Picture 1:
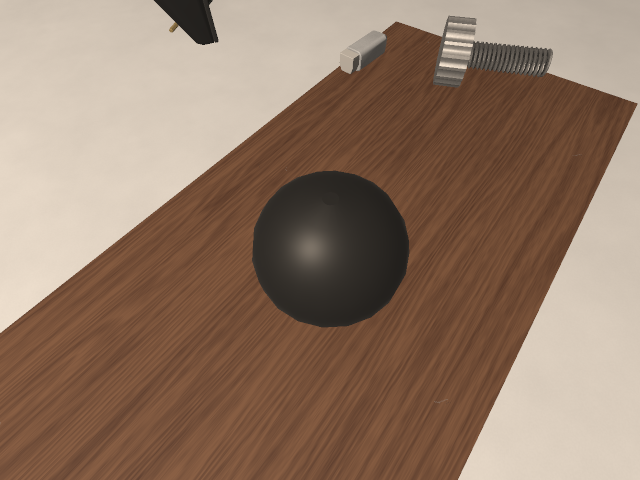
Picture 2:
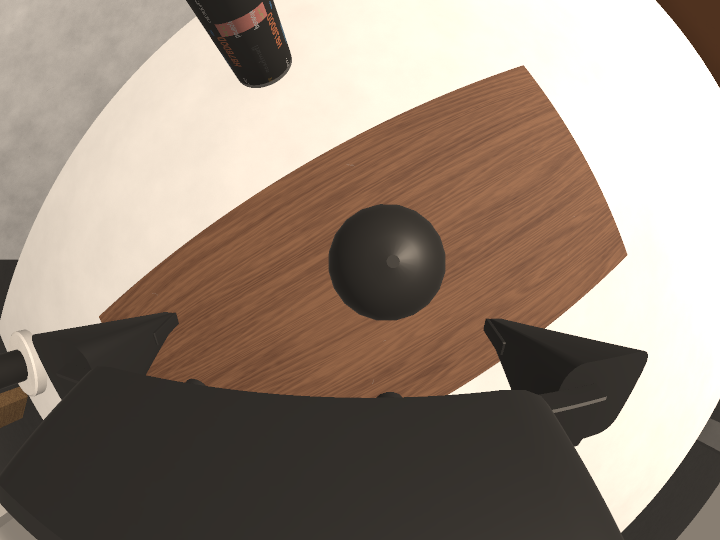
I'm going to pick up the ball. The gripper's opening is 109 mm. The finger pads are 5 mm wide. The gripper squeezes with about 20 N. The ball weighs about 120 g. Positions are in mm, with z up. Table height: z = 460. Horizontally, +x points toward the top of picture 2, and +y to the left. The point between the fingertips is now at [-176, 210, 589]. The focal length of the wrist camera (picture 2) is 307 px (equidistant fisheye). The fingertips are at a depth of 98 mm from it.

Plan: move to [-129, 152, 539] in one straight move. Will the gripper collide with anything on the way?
No.

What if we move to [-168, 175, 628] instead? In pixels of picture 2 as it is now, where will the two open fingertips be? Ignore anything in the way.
[209, 317] and [641, 310]

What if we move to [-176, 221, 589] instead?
[154, 316] and [452, 325]

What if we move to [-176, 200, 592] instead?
[196, 321] and [513, 325]
